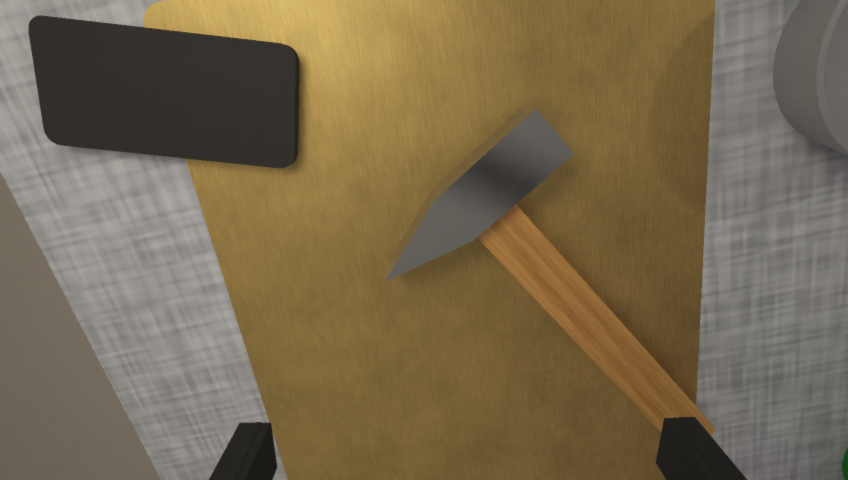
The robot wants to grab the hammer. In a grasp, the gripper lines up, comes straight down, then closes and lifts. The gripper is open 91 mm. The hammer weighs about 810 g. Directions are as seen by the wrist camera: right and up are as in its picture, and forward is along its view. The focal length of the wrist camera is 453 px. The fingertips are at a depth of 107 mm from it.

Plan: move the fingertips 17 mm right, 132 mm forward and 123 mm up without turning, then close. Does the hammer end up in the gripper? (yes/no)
no

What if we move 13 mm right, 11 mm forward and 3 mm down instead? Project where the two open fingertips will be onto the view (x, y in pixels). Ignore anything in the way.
(337, 437) and (686, 432)
